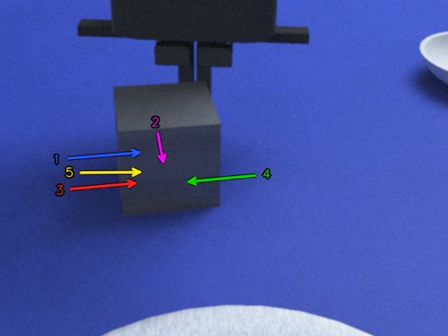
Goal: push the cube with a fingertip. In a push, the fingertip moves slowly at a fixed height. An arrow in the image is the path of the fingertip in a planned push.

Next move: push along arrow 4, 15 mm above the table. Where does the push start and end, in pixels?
From [255, 175] to [189, 181]

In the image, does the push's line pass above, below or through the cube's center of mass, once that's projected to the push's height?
Below it

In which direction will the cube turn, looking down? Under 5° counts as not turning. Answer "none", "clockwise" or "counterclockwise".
clockwise
